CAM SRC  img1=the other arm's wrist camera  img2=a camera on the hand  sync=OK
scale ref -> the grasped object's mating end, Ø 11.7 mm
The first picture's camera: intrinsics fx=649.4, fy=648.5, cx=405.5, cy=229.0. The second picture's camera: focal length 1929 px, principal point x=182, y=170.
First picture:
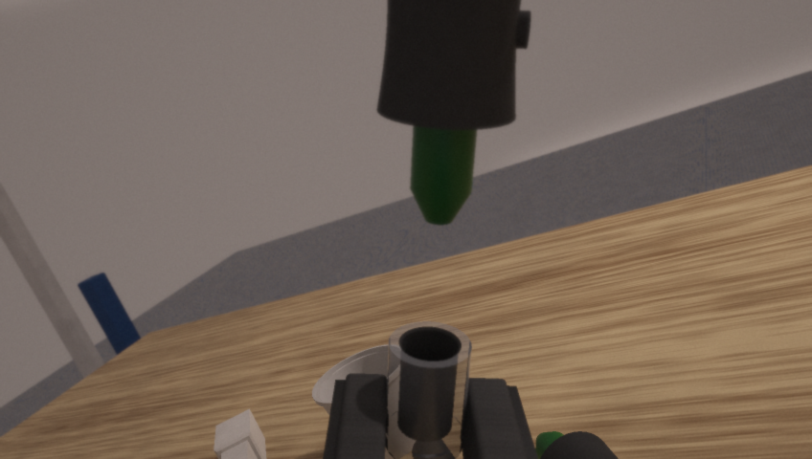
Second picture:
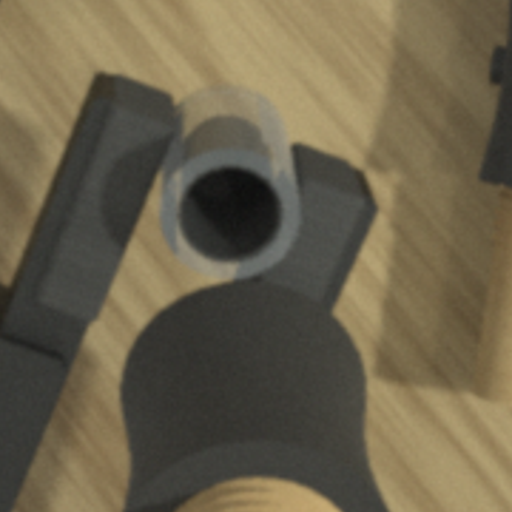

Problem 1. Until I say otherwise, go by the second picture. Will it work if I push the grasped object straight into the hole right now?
Yes. It's lined up and straight, so guide it straight in.
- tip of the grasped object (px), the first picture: x=438, y=219
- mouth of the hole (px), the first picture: x=430, y=343
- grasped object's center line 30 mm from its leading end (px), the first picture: x=449, y=60
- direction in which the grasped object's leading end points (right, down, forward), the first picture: [-0.04, 0.92, 0.39]
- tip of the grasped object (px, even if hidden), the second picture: x=236, y=308
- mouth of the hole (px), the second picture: x=230, y=214
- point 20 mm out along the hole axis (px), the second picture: x=234, y=278
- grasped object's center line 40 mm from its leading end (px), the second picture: x=250, y=489
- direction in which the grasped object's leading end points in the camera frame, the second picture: [0.00, -0.35, 0.94]
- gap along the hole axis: 28 mm
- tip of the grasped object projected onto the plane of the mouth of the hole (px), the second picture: x=230, y=214
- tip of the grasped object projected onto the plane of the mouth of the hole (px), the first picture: x=430, y=343
